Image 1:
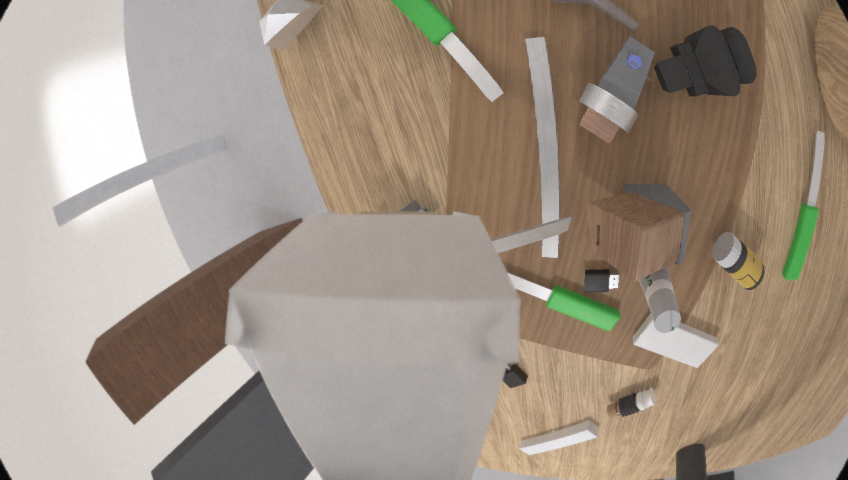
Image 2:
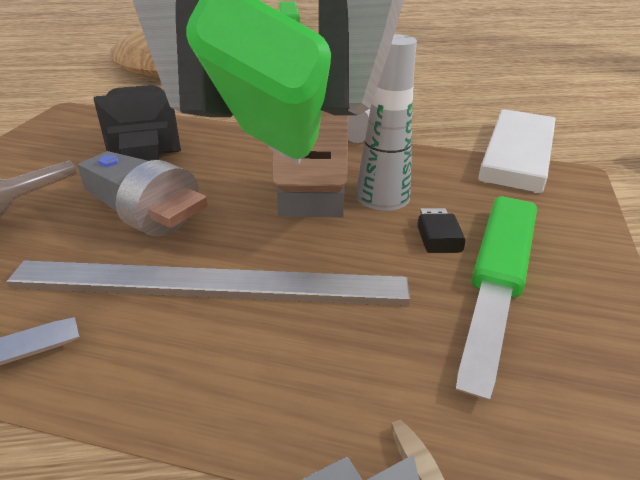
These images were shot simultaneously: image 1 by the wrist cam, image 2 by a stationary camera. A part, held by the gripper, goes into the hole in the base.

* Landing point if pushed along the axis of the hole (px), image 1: x=594, y=216
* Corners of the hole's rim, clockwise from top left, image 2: x=298, y=150, x=330, y=151, x=330, y=159, x=297, y=158
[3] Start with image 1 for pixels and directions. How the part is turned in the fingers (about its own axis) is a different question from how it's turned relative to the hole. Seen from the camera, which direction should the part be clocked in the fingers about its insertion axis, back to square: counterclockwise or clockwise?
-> counterclockwise
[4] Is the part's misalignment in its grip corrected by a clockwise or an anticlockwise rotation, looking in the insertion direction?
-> Anticlockwise
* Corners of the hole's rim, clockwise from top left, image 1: x=596, y=223, x=599, y=225, x=599, y=246, x=596, y=244
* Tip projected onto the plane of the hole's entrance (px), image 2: x=288, y=163
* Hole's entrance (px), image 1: x=598, y=235
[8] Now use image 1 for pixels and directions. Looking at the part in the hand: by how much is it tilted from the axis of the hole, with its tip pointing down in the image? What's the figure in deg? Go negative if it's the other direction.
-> -1
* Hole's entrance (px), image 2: x=314, y=155
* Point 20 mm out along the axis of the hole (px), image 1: x=574, y=242
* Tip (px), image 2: x=285, y=157
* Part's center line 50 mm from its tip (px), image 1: x=498, y=244
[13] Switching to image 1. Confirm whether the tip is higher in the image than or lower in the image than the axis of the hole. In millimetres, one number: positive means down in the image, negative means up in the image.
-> -12.4
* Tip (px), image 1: x=569, y=223
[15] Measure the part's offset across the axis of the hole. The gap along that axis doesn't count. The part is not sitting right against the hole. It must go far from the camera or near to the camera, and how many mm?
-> Far from the camera, by 2.2 mm.
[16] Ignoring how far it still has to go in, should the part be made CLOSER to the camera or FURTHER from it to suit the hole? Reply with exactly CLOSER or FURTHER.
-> FURTHER
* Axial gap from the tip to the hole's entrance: 21.4 mm
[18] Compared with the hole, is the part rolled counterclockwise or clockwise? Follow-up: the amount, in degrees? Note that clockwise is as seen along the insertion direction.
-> Clockwise, 28°
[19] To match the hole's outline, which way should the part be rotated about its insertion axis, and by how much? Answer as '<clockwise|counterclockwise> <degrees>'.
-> counterclockwise 28
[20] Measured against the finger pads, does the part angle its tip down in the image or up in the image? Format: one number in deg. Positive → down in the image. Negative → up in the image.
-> -14
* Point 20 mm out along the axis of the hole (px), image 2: x=314, y=148
